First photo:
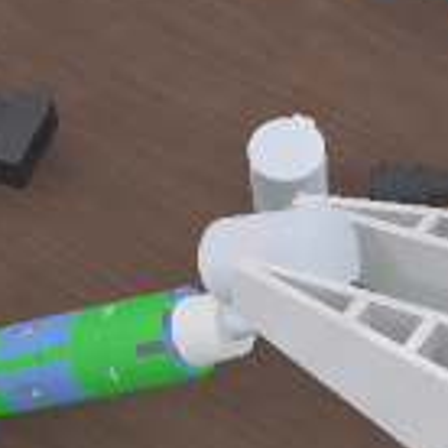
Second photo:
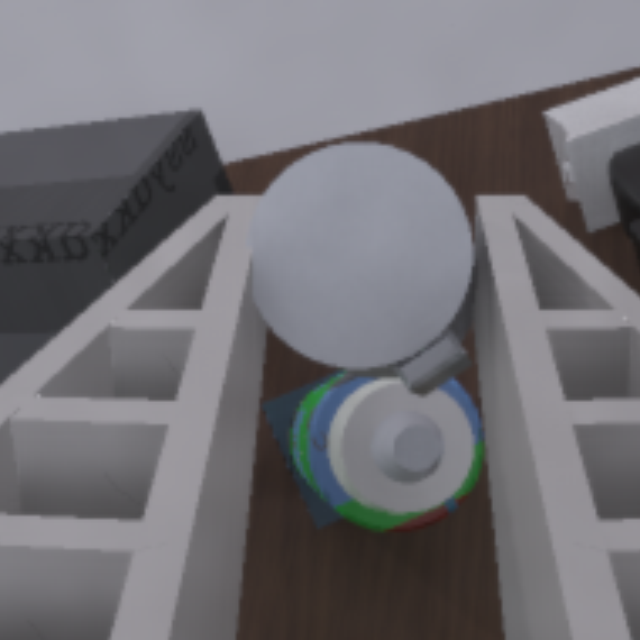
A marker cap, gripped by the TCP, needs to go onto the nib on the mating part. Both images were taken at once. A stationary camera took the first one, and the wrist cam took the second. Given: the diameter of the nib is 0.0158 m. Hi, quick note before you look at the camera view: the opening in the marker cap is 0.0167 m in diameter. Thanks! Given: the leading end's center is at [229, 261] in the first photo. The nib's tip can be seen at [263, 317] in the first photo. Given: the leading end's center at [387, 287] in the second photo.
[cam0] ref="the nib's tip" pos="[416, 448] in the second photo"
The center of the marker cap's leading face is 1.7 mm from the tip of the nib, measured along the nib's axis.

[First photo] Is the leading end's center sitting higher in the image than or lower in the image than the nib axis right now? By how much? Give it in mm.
Higher, 13.3 mm
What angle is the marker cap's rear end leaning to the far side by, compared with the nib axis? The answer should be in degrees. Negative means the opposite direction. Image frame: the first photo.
-9
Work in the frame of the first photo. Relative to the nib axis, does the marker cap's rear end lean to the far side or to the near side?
Near side
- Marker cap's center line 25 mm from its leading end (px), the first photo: [312, 251]
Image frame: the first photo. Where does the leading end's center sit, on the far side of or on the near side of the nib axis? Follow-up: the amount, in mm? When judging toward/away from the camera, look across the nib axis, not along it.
Near side, 10.0 mm
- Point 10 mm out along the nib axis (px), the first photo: [300, 309]
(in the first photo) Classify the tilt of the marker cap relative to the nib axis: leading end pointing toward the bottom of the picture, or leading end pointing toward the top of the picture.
Up
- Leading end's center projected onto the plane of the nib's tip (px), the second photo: [385, 289]
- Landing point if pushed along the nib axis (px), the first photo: [223, 263]
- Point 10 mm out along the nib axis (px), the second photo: [428, 449]
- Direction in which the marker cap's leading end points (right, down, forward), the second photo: [0.09, 0.26, 0.96]
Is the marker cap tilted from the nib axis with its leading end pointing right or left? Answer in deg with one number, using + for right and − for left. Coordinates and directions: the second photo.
10
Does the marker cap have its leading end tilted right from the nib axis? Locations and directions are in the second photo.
Yes
